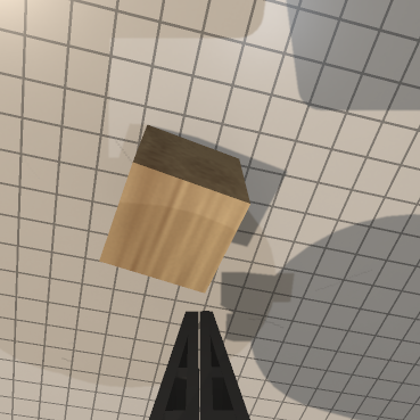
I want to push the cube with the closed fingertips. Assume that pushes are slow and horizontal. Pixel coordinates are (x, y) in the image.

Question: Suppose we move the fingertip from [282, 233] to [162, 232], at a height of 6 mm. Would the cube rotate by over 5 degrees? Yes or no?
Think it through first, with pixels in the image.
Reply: In the image, it goes mostly left.
The center of mass is at [175, 205]. Projected to the push's height, it's at [176, 192].
The push's line passes below the center of mass.
Pushing left, below the center of mass, turns it clockwise.
Answer: Yes
